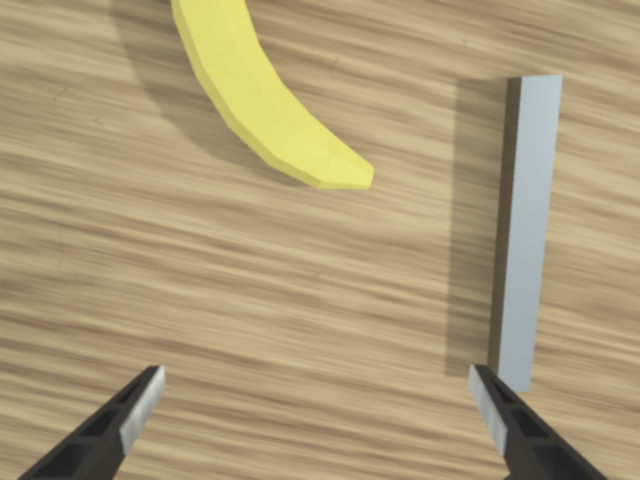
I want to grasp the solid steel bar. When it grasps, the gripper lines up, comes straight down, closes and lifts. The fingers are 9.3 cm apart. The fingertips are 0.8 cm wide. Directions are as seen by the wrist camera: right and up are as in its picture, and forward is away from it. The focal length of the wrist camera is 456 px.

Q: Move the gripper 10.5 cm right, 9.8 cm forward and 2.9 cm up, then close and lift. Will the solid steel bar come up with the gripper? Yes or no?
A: Yes

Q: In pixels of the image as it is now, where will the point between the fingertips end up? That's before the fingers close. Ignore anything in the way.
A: (519, 264)

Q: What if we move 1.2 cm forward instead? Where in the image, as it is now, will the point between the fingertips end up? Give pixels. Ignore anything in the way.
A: (315, 365)

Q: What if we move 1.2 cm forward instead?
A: (315, 365)

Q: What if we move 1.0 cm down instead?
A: (315, 408)

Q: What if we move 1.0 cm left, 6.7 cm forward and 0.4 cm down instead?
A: (294, 340)

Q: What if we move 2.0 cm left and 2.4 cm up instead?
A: (249, 296)
